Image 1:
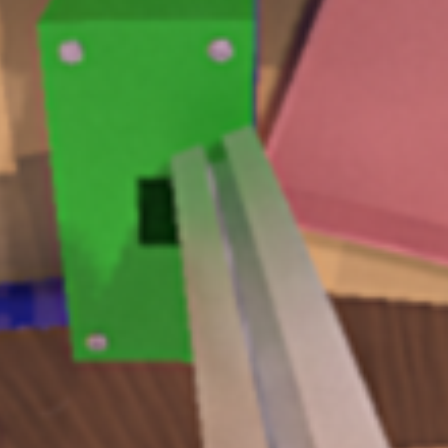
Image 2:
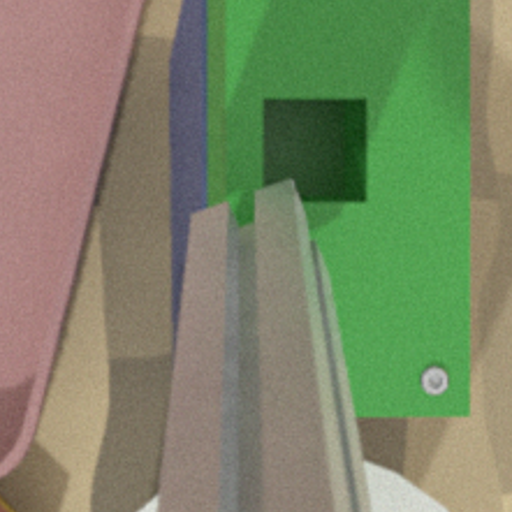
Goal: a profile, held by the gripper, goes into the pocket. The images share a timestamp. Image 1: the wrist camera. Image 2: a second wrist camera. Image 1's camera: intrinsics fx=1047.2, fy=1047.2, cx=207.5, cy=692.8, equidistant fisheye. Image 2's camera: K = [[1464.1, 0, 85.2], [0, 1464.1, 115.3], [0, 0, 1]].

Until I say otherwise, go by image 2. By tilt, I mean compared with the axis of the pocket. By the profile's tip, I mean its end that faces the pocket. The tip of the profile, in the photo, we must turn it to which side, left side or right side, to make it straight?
left
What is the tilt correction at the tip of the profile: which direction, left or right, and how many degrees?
Left, 5.9°
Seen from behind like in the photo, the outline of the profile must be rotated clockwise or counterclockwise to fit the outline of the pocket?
clockwise
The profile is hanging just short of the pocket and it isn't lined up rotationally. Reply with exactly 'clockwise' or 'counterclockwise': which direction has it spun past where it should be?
counterclockwise
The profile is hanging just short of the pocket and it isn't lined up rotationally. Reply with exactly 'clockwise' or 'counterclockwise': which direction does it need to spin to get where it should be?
clockwise
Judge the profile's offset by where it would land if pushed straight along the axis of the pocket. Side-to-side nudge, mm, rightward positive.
9.3 mm
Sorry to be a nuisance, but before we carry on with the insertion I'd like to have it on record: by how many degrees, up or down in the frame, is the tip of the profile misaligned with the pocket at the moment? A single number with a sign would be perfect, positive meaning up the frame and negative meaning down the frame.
+12.3°
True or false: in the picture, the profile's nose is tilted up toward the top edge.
True
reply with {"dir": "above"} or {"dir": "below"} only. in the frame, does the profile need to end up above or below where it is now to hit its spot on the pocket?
{"dir": "above"}
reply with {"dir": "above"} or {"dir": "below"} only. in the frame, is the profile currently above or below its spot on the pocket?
{"dir": "below"}
